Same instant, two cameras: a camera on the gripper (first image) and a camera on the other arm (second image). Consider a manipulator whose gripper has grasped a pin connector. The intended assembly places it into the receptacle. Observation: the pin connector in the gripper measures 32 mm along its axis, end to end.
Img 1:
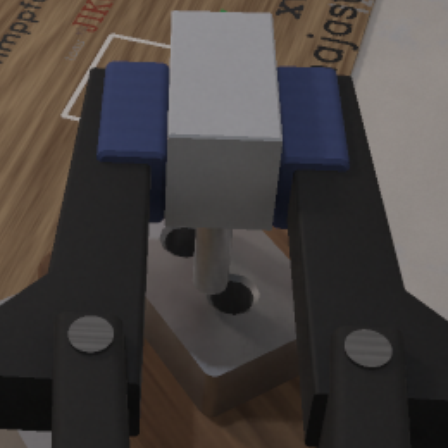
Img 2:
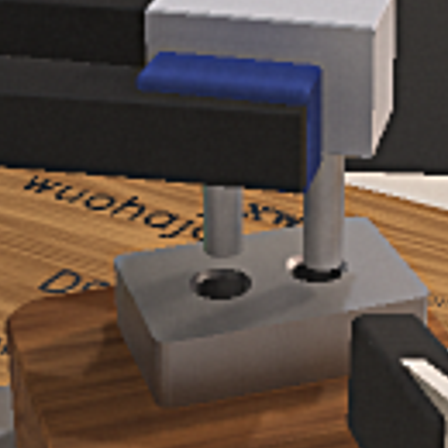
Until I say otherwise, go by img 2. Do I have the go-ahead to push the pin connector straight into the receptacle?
No. Twist the pin connector 33.1° counterclockwise, as seen from its top. Then slide it straight in.
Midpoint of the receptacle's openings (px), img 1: (208, 265)
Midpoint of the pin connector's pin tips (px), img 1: (209, 249)
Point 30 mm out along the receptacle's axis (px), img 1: (220, 102)
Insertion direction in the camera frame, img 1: [0.03, 0.76, 0.65]
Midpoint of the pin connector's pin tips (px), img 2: (272, 254)
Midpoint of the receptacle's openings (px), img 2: (269, 275)
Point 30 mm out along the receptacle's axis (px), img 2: (268, 37)
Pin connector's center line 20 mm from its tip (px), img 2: (272, 97)
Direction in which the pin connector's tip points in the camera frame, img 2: [0.06, 0.90, 0.44]
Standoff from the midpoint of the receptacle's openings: 2.9 mm
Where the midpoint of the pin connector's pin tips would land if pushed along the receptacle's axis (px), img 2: (272, 276)
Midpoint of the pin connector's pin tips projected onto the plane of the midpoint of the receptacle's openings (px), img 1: (208, 263)
